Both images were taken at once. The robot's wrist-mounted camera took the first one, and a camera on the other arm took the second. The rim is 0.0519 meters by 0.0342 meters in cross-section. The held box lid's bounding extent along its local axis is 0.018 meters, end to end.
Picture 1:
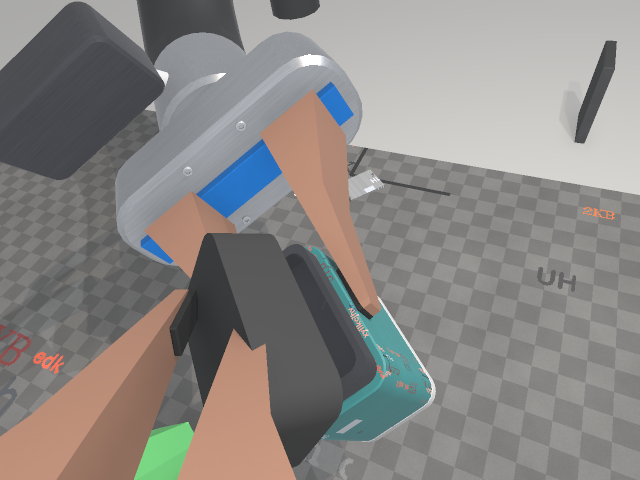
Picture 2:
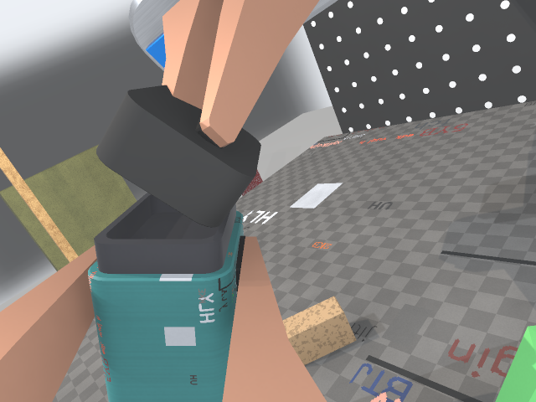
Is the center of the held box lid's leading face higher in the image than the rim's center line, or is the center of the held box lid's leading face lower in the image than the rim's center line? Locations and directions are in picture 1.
lower
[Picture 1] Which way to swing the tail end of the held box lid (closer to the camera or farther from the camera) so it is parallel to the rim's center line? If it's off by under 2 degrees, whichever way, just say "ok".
closer
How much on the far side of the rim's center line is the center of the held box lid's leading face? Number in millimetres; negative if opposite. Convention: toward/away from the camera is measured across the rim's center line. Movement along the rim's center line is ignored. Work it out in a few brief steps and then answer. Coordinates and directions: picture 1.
Picture 1: leading end at (279, 343), rim at (289, 327)
Picture 2: leading end at (179, 168), rim at (177, 211)
Let g be the gap along the axis, d the offset away from picture 1's camera, and s the offset downward in picture 1
s ≈ 5.1 mm
In picture 1 it looks 0.7 mm out along the axis: 0.56 g + 0.83 d - 0.03 s = 0.7
In picture 2 it looks 14.4 mm out along the axis: 0.95 g - 0.29 d + 0.12 s = 14.4
Solving: g = 12.3 mm, d = -7.3 mm
So: -7.3
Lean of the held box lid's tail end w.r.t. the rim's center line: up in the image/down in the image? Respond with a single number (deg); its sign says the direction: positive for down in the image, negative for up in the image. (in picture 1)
25
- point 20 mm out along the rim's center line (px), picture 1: (252, 311)
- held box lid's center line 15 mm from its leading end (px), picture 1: (228, 349)
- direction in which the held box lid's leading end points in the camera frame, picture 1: [0.84, 0.01, 0.54]
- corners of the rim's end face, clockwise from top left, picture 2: (86, 244), (149, 190), (236, 190), (220, 244)
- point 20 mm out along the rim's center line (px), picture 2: (172, 150)
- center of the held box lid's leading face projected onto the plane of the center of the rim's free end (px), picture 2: (182, 203)
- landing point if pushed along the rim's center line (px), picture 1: (301, 350)
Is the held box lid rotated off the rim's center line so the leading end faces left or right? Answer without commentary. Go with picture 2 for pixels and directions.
left
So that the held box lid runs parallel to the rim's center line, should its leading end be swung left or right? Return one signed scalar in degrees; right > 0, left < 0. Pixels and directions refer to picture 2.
33
